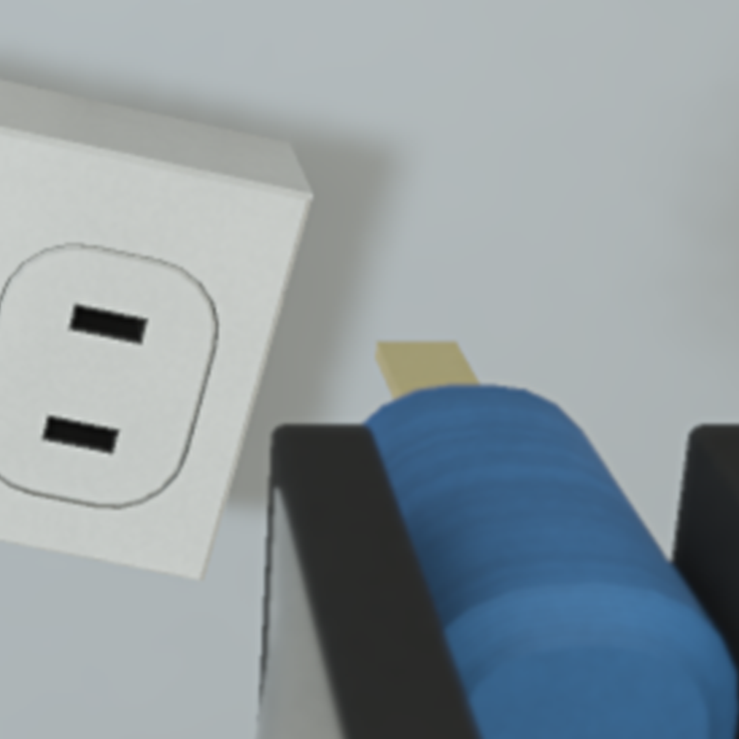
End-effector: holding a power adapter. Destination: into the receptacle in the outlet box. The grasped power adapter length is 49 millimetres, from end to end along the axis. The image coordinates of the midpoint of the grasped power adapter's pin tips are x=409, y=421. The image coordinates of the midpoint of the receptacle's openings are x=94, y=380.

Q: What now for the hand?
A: Twist the power adapter 13° clockwise, as seen from its tail end. Move the power adapter 27 mm to the left and 7 mm further from the camera. Then push it straight in.
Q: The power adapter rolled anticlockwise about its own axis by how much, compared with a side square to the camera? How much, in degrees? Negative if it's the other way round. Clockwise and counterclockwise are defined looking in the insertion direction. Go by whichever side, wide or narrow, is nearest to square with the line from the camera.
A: -25
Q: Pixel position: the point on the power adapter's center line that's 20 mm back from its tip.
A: x=462, y=538
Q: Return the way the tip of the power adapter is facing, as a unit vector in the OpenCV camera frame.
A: [-0.01, -0.33, 0.94]
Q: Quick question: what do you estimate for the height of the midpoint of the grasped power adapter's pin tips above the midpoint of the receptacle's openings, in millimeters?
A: 40 mm
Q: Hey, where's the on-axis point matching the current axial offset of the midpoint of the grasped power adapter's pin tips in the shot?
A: x=105, y=570
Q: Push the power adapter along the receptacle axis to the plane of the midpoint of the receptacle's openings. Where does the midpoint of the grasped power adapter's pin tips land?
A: x=335, y=257
